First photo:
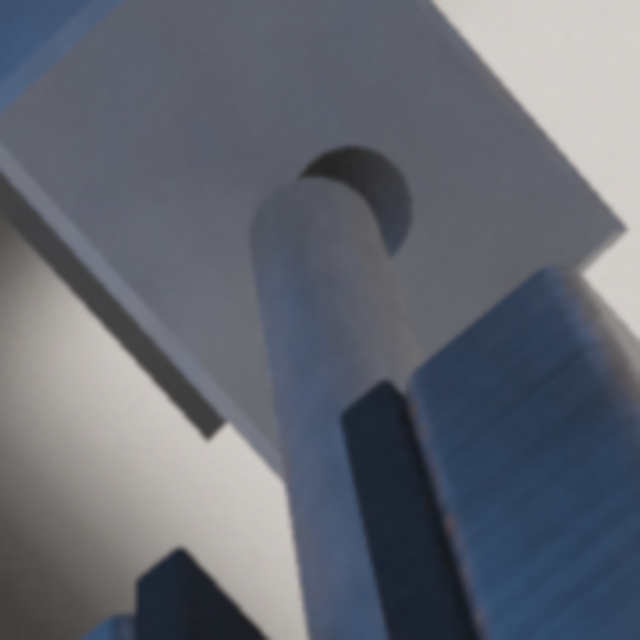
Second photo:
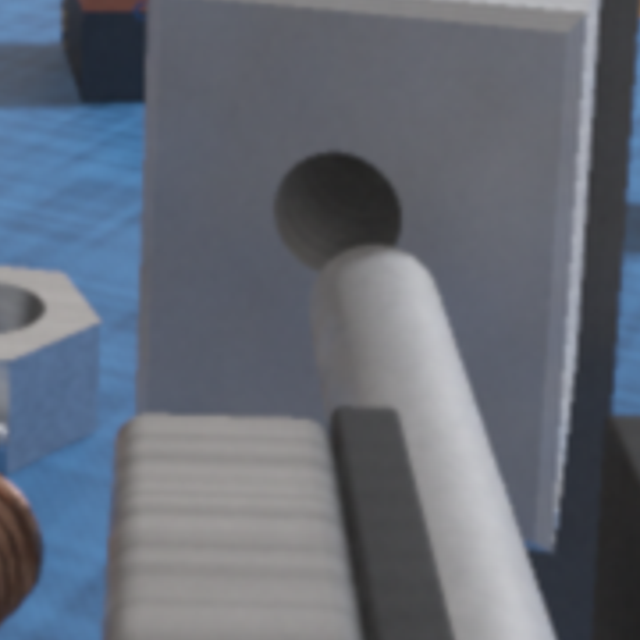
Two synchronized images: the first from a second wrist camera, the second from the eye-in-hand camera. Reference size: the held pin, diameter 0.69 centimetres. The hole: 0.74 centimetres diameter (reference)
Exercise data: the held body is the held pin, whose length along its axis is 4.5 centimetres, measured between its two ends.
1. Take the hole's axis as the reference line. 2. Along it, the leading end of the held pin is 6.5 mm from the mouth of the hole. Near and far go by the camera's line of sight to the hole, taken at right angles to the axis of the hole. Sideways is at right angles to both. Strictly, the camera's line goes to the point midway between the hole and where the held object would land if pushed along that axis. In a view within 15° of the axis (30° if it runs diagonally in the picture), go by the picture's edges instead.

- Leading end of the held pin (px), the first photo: (313, 240)
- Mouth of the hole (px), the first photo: (350, 211)
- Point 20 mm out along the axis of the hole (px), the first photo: (477, 294)
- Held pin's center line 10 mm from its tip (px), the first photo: (332, 317)
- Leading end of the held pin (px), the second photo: (373, 307)
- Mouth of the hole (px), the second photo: (337, 214)
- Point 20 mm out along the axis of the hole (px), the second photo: (267, 356)
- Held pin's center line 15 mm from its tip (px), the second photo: (406, 440)
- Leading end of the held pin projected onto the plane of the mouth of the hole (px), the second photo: (390, 264)
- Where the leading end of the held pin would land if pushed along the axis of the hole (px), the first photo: (281, 216)
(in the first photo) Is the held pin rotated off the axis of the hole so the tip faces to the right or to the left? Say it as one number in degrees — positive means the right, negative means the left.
11
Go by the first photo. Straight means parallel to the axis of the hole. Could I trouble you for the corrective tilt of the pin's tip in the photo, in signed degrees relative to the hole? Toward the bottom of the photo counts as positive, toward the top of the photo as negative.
+9°
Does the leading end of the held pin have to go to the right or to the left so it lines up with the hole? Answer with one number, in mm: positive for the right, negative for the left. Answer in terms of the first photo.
4
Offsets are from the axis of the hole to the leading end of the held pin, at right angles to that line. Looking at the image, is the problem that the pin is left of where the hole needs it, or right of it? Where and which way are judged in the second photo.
It's right of it.
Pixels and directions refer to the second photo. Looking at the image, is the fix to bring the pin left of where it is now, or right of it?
The fix is to bring it left.
